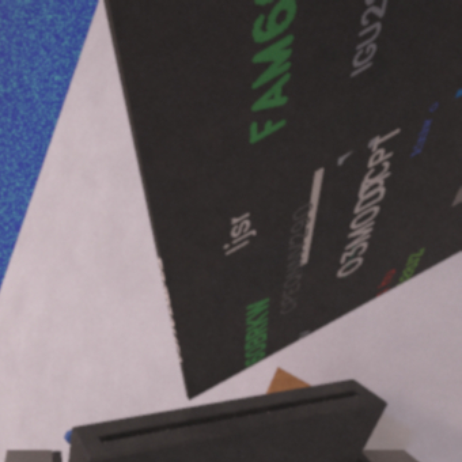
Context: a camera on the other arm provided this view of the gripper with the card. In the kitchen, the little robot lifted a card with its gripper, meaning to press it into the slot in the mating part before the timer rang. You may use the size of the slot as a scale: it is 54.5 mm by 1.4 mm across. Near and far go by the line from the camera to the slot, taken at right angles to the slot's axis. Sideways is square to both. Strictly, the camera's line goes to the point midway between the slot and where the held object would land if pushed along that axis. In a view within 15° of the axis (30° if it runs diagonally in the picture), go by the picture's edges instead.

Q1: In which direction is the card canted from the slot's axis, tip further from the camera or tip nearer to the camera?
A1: Further
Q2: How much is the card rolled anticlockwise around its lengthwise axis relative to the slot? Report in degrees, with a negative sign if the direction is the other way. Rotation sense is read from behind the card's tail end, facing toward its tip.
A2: 2
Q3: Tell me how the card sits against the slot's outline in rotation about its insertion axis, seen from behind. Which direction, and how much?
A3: Counterclockwise, 2 degrees
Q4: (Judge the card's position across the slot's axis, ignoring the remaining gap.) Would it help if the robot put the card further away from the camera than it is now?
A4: No
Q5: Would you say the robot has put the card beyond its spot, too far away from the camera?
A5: Yes
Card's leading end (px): (324, 324)
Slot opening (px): (238, 413)
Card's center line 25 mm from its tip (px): (350, 227)
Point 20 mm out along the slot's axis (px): (270, 316)
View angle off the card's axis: 32°
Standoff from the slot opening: 15.6 mm
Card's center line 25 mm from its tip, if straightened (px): (382, 179)
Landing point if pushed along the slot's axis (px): (295, 394)
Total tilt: 34°
